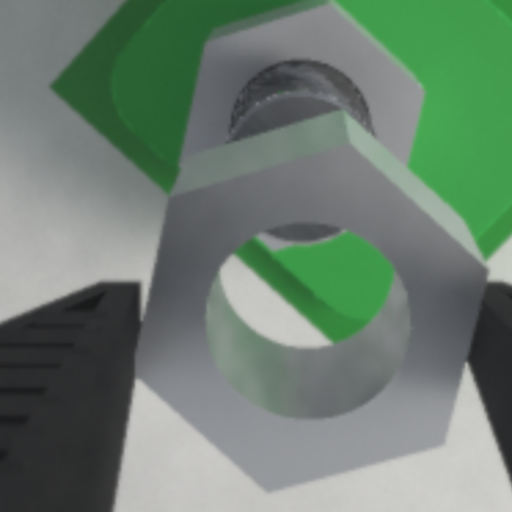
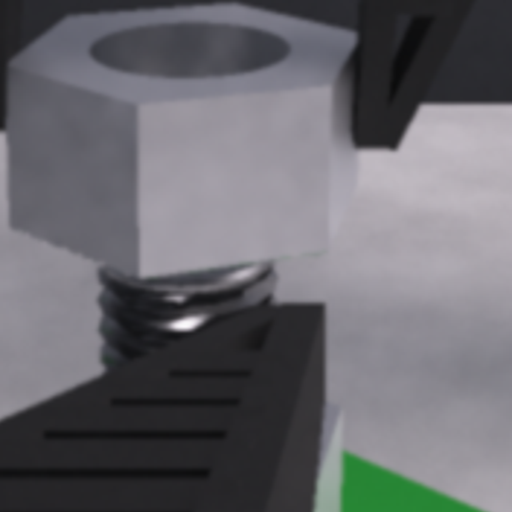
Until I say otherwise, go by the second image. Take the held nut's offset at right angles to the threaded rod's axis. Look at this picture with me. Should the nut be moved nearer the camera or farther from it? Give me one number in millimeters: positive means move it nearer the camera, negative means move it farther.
-8.9 mm
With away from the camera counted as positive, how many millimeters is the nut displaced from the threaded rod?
-8.9 mm
